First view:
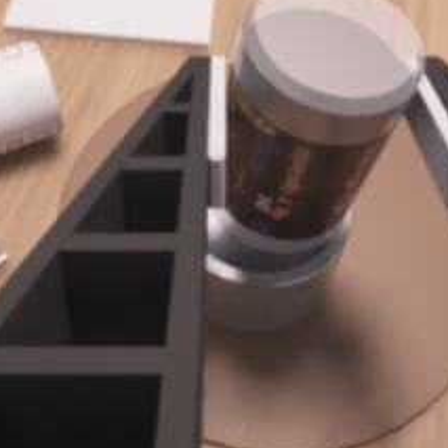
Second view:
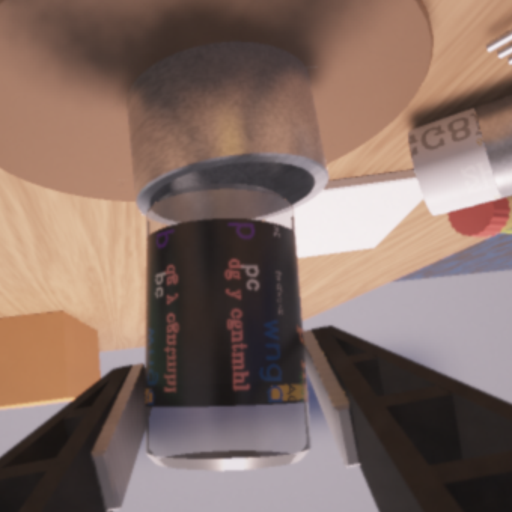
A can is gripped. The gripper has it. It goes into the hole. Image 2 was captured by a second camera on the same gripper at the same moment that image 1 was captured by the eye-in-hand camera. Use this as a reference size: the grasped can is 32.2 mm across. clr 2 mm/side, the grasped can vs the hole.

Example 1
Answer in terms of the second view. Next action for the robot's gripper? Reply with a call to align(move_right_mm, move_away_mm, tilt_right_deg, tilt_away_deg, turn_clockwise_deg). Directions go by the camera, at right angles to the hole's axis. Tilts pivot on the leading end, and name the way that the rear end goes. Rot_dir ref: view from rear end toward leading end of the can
align(3.1, -1.1, 6, 0, 0)
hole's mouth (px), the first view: (260, 198)
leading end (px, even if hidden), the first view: (274, 191)
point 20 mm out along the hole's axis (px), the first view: (269, 146)
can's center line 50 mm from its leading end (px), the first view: (334, 39)
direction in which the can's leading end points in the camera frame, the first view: [-0.16, 0.63, 0.76]
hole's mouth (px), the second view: (232, 197)
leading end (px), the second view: (219, 207)
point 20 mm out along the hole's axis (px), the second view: (245, 286)
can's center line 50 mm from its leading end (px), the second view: (227, 449)
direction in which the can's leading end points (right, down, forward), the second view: [-0.03, -0.97, 0.26]
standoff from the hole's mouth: 2 mm
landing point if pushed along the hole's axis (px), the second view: (219, 201)
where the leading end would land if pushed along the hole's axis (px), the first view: (273, 195)
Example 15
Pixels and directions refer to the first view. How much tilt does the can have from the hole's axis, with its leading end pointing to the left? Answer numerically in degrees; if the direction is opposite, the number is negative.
6
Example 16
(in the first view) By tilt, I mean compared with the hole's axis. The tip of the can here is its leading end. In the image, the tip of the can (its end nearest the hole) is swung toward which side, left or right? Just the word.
left
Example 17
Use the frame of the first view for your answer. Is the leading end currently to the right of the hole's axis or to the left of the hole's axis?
right
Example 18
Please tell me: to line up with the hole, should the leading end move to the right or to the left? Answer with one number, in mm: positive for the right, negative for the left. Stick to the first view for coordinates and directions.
-3
